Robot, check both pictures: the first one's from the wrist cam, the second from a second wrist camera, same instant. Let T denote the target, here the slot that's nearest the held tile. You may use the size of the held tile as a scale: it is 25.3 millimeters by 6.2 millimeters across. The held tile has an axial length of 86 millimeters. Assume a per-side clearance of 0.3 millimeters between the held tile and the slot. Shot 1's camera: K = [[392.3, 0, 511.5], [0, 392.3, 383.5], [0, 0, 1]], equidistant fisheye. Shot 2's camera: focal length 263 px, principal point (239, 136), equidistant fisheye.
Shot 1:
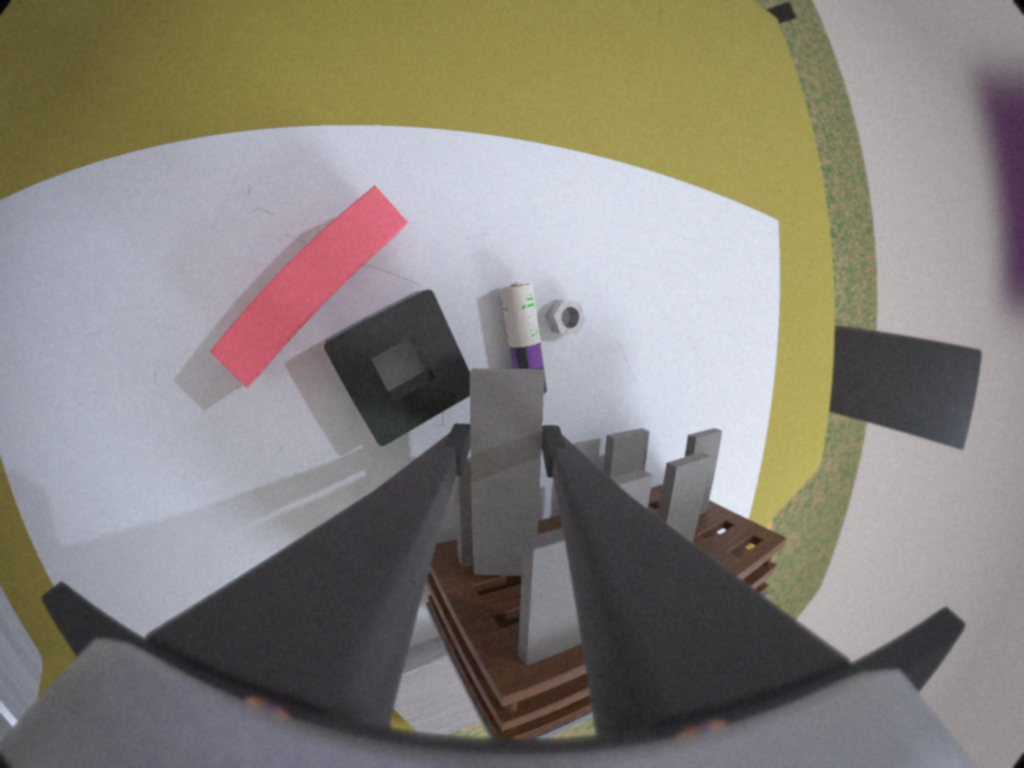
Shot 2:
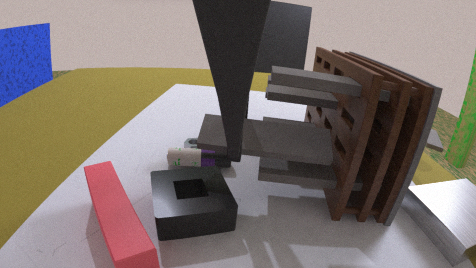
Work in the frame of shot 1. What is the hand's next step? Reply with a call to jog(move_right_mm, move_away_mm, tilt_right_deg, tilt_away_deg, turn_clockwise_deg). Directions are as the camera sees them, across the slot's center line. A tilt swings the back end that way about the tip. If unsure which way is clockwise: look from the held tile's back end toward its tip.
jog(0.0, 0.0, 0, 0, -26)
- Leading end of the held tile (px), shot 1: (504, 571)
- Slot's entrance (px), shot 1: (504, 582)
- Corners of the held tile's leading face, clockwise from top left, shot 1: (475, 565), (534, 567), (534, 576), (473, 574)
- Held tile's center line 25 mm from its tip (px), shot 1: (505, 522)
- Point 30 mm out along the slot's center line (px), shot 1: (505, 525)
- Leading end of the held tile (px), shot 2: (330, 146)
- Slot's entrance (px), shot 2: (339, 147)
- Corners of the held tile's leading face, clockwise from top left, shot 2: (330, 129), (333, 159), (330, 165), (327, 135)
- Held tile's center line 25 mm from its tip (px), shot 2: (293, 142)
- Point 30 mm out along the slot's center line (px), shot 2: (295, 142)
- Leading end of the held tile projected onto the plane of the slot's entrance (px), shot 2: (339, 147)
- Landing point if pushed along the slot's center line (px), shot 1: (504, 582)
